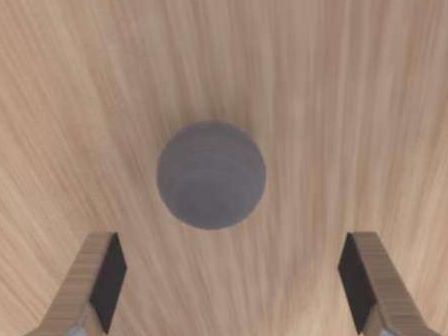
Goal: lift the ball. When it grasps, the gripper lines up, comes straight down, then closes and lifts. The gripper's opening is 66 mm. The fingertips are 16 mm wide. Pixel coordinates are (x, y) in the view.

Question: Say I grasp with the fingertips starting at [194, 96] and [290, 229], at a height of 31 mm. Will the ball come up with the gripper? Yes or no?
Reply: No
